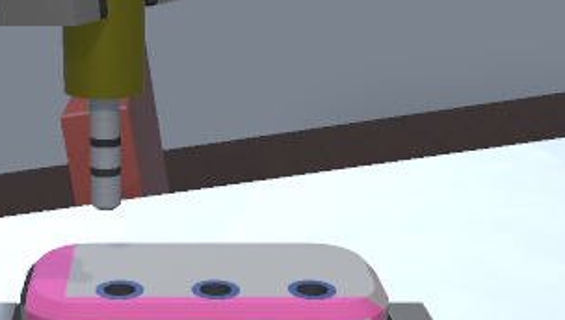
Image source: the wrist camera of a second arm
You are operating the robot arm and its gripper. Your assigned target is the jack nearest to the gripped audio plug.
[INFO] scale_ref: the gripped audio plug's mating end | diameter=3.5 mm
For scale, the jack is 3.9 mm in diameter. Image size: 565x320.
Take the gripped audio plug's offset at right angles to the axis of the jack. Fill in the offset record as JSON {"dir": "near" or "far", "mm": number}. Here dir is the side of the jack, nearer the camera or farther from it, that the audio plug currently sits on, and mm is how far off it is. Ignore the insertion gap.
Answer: {"dir": "far", "mm": 1.0}
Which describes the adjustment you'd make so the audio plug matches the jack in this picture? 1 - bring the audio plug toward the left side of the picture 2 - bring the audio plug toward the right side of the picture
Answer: 2
